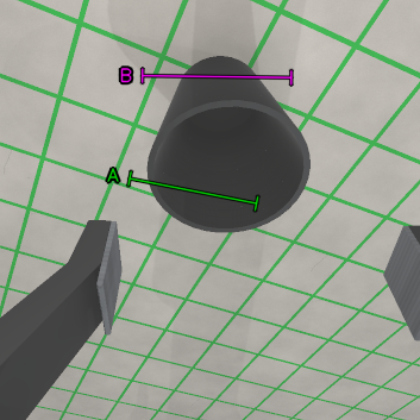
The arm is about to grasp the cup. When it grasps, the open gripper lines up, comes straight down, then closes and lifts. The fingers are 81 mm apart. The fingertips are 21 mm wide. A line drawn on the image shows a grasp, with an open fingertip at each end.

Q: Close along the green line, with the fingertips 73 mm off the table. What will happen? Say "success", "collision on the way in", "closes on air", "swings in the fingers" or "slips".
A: collision on the way in
